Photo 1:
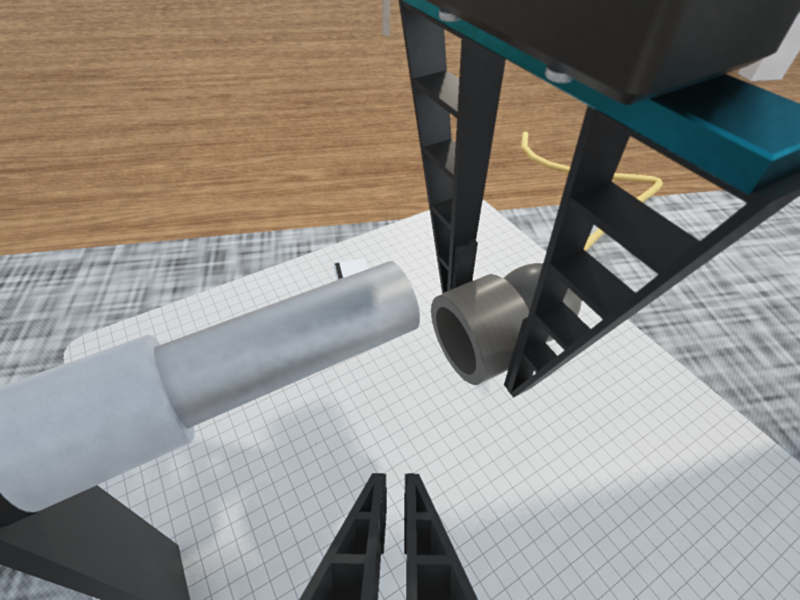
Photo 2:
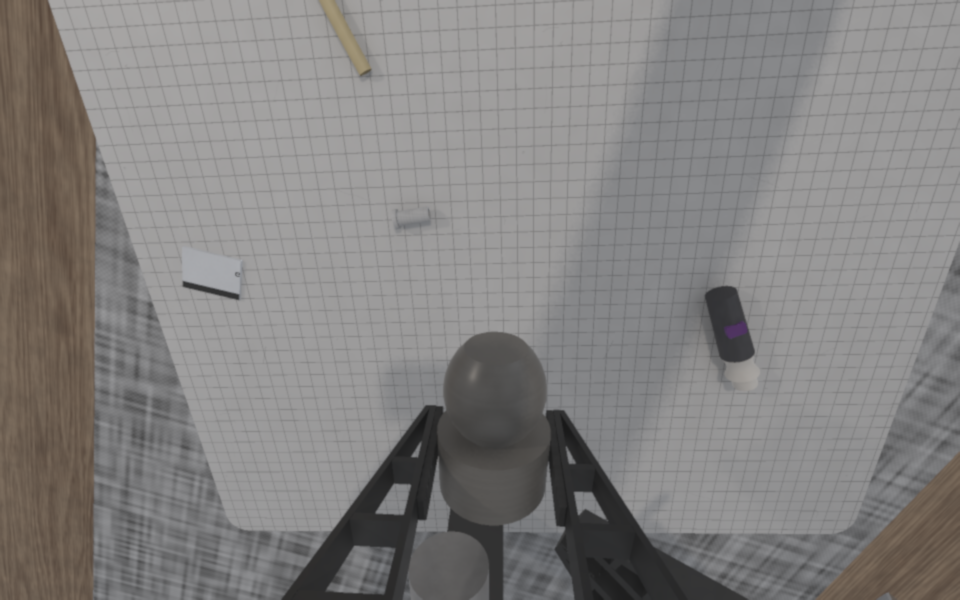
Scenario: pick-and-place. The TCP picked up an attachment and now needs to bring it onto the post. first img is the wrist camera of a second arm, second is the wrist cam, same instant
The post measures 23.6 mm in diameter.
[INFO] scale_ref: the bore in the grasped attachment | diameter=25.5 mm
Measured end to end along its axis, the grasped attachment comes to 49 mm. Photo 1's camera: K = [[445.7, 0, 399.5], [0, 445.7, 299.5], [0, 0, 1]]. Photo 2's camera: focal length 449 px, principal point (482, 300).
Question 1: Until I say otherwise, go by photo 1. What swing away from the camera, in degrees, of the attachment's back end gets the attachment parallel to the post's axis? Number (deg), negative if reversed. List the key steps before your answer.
Leading end at (454, 340)
30 mm back along its center line: (524, 308)
If it were straight, that would be at (522, 309)
The difference has a component of 2.3 px closer to the camera
At about 1.55 px/mm, that's 2.3 / 1.55 = 1.5 mm
Its back end leans asin(1.5 / 30) = 3° that way, so its leading end points farther from the camera
Answer: 3

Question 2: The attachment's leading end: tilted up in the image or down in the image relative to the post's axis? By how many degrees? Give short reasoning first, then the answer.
Leading end at (454, 340)
30 mm back along its center line: (524, 308)
If it were straight, that would be at (522, 309)
The difference has a component of 0.6 px up in the image
At about 2.73 px/mm, that's 0.6 / 2.73 = 0.2 mm
Its back end leans asin(0.2 / 30) = 0° that way
Answer: 0°

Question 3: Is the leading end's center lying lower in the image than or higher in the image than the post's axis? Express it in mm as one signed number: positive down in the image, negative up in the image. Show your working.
Leading end at (454, 340), post at (401, 295)
Gap along the axis ≈ 14.8 mm
Pushed straight on, it lands at (418, 357)
Its miss has a component of 63.7 px down in the image
Scale that way ≈ 3.05 px/mm
Offset = 63.7 / 3.05 = 20.9 mm
Answer: 20.9

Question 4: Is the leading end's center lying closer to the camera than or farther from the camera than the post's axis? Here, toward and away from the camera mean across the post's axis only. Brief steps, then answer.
Photo 1: leading end at (454, 340), post at (401, 295)
Photo 2: leading end at (492, 479), post at (448, 565)
Let g be the gap along the axis, d the offset away from photo 1's camera, and s the offset downward in photo 1
s ≈ 20.8 mm
In photo 1 it looks 11.5 mm out along the axis: 0.94 g - 0.34 d + 0.03 s = 11.5
In photo 2 it looks 22.2 mm out along the axis: 0.61 g + 0.72 d + 0.33 s = 22.2
Solving: g = 14.8 mm, d = 8.8 mm
Answer: Farther
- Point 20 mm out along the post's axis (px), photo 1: (453, 275)
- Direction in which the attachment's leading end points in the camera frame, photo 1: [-0.88, 0.37, -0.29]
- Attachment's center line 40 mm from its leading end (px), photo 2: (495, 374)
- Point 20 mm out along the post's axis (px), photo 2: (446, 515)
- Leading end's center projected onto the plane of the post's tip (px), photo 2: (492, 514)
